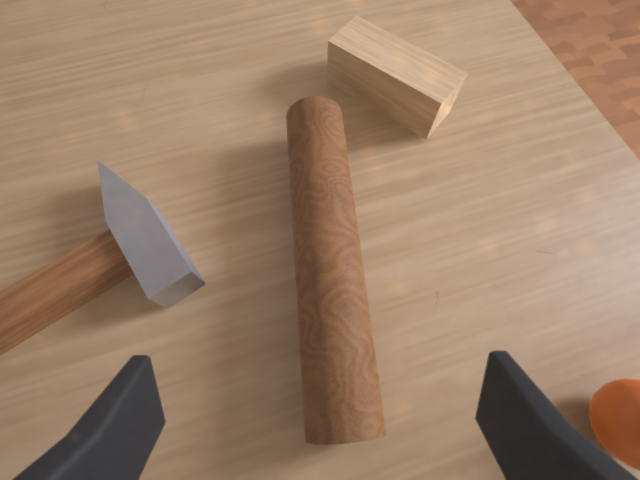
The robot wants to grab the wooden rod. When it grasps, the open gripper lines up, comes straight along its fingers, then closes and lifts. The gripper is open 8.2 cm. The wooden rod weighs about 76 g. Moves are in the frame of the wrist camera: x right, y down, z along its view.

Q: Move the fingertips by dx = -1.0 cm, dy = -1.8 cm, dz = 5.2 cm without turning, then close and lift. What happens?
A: It slips out as the fingers close.

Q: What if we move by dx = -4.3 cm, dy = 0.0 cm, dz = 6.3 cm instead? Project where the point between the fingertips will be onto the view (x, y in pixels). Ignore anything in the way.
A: (221, 327)

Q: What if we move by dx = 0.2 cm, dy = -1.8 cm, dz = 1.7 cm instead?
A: (327, 304)

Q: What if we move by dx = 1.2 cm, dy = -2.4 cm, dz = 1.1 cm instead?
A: (361, 288)

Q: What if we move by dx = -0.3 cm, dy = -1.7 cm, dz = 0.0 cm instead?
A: (310, 321)

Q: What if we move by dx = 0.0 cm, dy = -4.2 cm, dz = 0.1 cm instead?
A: (320, 223)

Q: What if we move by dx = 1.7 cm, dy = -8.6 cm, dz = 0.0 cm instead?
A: (385, 50)

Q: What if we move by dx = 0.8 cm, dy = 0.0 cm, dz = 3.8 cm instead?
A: (342, 345)
